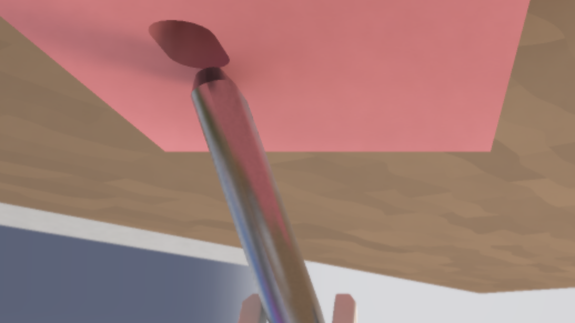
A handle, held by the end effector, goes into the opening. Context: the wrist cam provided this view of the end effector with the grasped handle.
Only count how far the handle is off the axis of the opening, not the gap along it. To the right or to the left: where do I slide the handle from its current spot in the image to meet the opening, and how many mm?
To the left, 3.6 mm
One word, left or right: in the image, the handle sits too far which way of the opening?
right
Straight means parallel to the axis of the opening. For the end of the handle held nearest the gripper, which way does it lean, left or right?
right
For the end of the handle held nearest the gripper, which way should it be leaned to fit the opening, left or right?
left
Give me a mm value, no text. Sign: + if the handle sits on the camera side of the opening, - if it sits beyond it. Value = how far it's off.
-10.2
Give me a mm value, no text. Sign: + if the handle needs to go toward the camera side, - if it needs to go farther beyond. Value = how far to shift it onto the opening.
10.2
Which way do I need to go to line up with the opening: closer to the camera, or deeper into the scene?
Closer to the camera.
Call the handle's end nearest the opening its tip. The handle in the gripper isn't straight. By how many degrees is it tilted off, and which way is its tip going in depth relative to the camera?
7°, tip away from the camera
